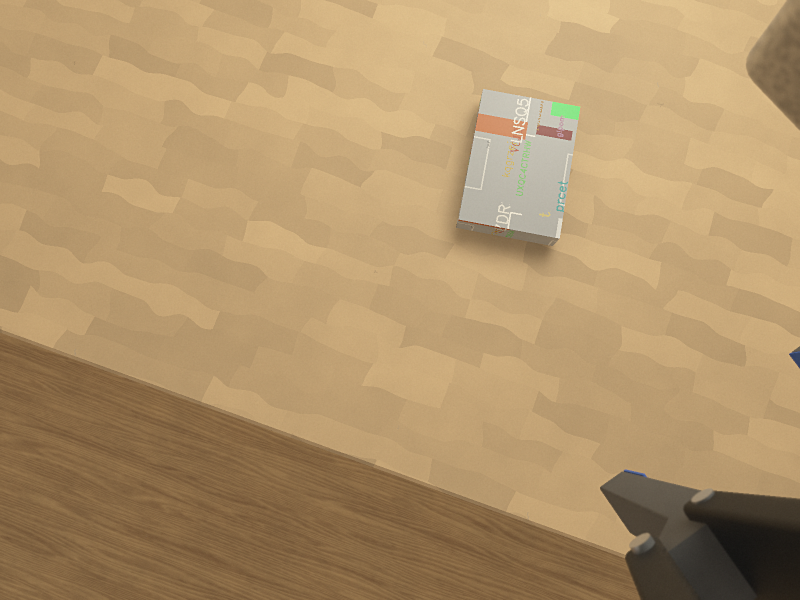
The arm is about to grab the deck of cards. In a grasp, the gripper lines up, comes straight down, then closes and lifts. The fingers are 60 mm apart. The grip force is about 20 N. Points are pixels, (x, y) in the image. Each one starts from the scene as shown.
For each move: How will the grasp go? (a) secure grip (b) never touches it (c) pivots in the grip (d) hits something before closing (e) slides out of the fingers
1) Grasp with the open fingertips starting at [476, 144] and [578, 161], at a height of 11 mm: d
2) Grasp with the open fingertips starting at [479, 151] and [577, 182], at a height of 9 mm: d
